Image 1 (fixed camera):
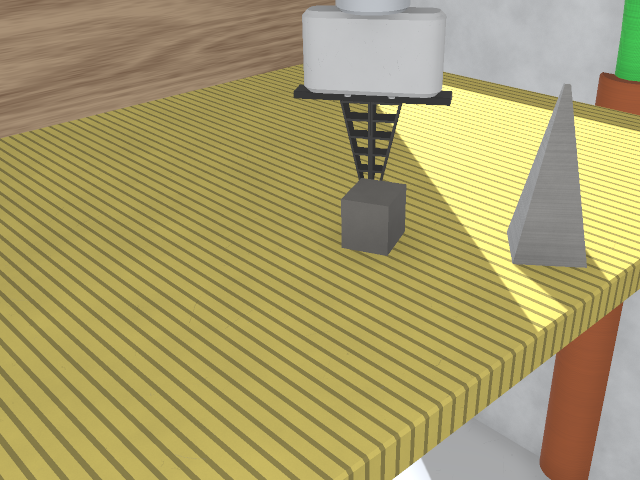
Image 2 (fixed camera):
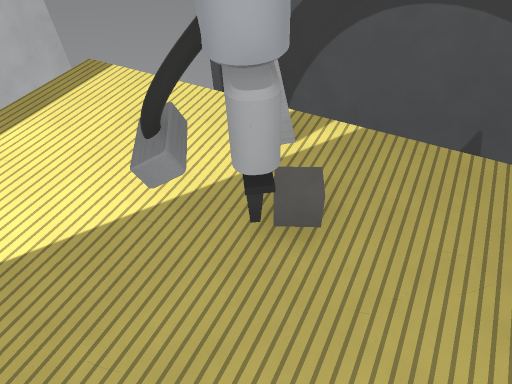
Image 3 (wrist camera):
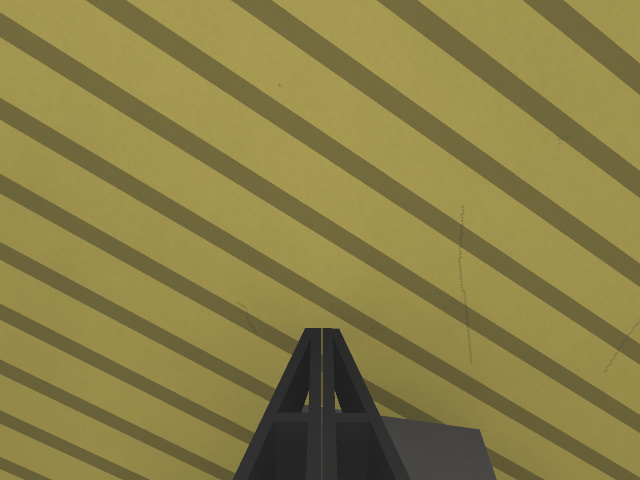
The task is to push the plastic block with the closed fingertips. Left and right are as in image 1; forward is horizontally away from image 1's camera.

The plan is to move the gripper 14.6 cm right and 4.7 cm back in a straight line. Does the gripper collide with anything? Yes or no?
Yes
